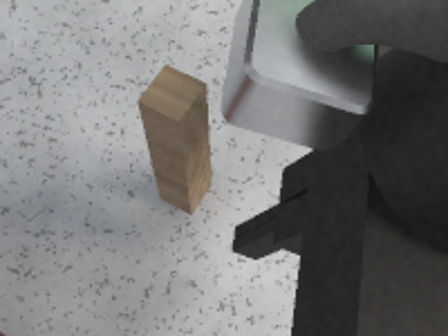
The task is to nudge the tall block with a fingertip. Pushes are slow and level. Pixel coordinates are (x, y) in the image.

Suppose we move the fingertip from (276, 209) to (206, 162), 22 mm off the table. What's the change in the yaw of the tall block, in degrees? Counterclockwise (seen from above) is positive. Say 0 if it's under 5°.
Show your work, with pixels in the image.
In the image, it goes mostly left.
The center of mass is at (180, 148). Projected to the push's height, it's at (183, 172).
The push's line passes above the center of mass.
Pushing left, above the center of mass, turns it counterclockwise.
Answer: 25
